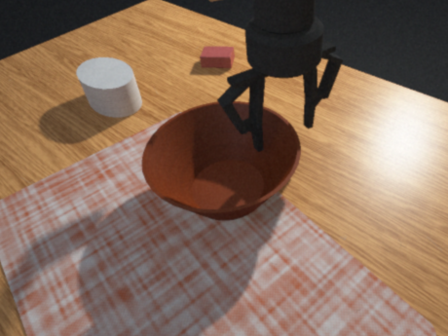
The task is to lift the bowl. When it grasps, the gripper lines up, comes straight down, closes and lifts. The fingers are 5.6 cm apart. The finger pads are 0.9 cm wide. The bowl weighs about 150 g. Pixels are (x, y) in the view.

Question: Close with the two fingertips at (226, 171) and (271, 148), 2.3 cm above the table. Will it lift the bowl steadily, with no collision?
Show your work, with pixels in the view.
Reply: Way in: a finger hits the bowl at (274, 125).
Answer: No
